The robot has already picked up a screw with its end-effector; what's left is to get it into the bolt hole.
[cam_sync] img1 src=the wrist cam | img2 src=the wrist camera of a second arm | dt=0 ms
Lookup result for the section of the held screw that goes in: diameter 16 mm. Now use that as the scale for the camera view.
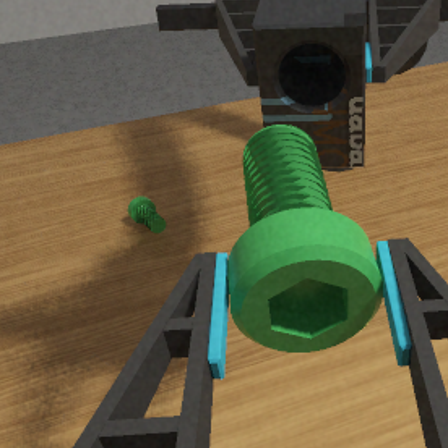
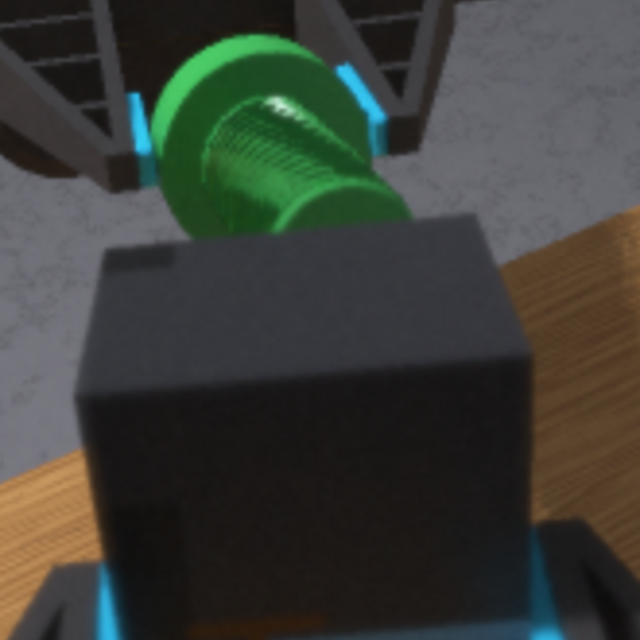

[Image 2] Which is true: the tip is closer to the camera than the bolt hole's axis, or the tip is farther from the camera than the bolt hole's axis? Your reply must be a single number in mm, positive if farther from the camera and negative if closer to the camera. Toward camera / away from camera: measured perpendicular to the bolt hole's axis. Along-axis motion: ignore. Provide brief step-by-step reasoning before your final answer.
Image 2: tip at (346, 261), bolt hole at (302, 395)
Image 1: tip at (279, 155), bolt hole at (311, 78)
Let g be the gap along the axis, d the offset away from image 2's camera, and s the offset to the right in image 2
s ≈ 5.1 mm
In image 2 it looks 12.2 mm out along the axis: 0.44 g - 0.9 d + 0.05 s = 12.2
In image 1 it looks 16.3 mm out along the axis: 0.45 g + 0.89 d + 0.09 s = 16.3
Solving: g = 31.2 mm, d = 2.0 mm
Final answer: 2.0

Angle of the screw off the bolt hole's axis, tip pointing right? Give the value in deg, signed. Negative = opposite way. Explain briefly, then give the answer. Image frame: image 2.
Tip at (346, 261)
30 mm back along its center line: (276, 173)
If it were straight, that would be at (329, 164)
The difference has a component of 53.7 px left
At about 8.93 px/mm, that's 53.7 / 8.93 = 6.0 mm
Its tail end leans asin(6.0 / 30) = 12° that way, so its tip points right
Final answer: 12
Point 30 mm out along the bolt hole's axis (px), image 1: (303, 145)
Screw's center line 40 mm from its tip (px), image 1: (305, 290)
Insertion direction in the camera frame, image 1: [0.08, -0.68, 0.73]
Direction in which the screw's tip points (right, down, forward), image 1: [-0.12, -0.67, 0.73]
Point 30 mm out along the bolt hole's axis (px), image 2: (290, 254)
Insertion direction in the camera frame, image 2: [0.02, 0.54, -0.84]
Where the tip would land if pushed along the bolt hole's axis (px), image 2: (371, 408)
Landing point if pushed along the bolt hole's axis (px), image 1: (290, 85)

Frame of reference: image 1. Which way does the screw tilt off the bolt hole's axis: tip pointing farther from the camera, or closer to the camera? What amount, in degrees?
Farther, 2°

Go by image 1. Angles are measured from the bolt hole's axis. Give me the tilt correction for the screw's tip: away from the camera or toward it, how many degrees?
Toward the camera, 2°
